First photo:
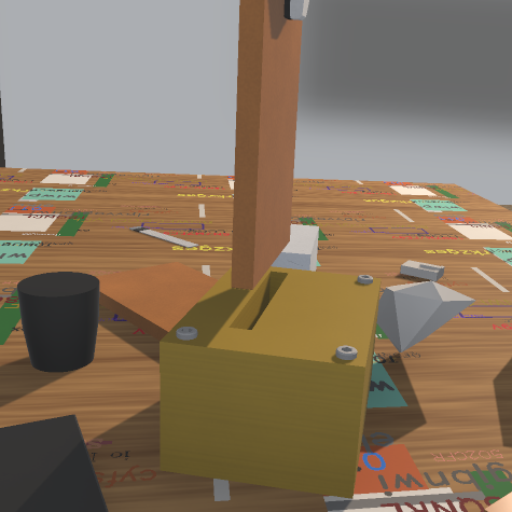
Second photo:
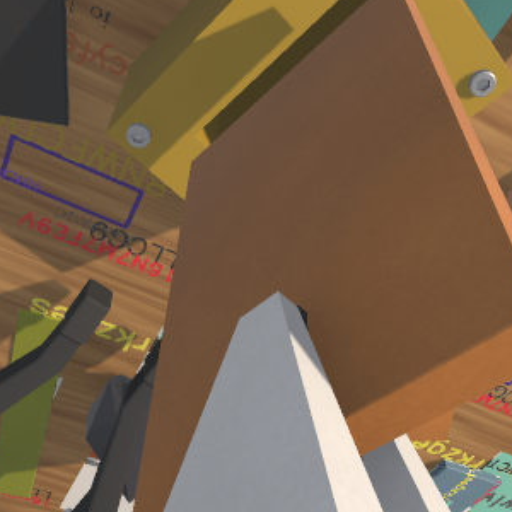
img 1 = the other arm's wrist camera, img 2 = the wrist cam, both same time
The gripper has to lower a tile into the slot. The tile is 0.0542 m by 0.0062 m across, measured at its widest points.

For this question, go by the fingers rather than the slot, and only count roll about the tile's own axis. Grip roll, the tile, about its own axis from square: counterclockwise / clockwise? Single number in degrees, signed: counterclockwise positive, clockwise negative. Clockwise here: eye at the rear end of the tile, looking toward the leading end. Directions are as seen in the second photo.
0.0
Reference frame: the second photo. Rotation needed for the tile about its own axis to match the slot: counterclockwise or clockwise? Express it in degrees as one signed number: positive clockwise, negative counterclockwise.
0.0
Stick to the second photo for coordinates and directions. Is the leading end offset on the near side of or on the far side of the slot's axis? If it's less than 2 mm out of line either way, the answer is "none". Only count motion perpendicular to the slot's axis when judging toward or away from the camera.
none
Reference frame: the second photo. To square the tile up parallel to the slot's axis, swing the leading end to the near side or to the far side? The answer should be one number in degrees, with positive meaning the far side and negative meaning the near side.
0.1
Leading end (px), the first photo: [264, 261]
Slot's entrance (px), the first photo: [262, 296]
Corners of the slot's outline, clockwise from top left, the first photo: [270, 271], [288, 273], [251, 330], [228, 327]
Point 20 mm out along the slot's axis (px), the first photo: [265, 236]
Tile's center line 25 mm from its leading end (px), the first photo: [267, 183]
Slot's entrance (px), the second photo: [291, 65]
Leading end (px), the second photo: [293, 88]
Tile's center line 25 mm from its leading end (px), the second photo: [296, 148]
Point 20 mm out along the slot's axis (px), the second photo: [294, 106]
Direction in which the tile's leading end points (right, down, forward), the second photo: [0.02, -0.69, 0.72]
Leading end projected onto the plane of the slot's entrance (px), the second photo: [292, 64]
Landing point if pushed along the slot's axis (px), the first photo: [262, 296]
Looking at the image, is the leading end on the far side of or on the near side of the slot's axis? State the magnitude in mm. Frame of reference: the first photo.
0.1 mm to the far side
